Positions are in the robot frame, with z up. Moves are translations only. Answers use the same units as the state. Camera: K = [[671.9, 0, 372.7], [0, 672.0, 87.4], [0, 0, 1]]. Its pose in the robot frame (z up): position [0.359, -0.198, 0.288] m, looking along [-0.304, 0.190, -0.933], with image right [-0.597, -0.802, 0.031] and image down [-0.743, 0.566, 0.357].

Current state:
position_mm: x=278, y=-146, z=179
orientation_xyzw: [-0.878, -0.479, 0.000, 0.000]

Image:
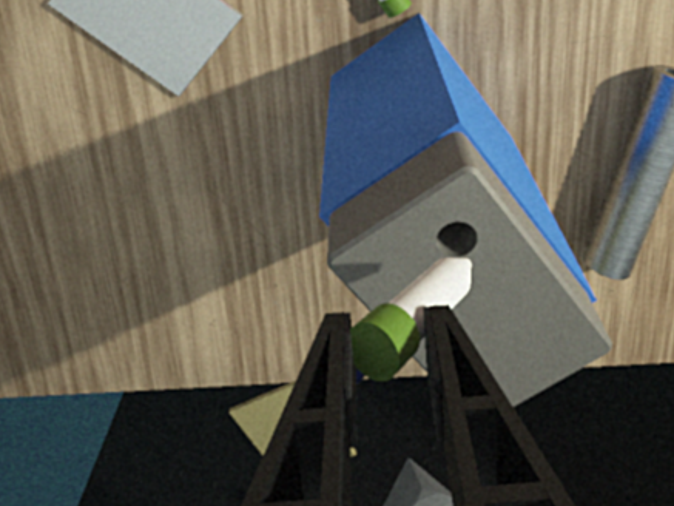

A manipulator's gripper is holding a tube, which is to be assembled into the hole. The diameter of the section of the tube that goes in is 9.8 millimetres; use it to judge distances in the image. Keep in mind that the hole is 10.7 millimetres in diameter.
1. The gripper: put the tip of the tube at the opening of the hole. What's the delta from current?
x=0, y=1, z=-11

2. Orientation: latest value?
[-0.878, -0.479, 0.000, 0.000]

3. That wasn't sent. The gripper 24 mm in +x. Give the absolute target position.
x=302, y=-146, z=179
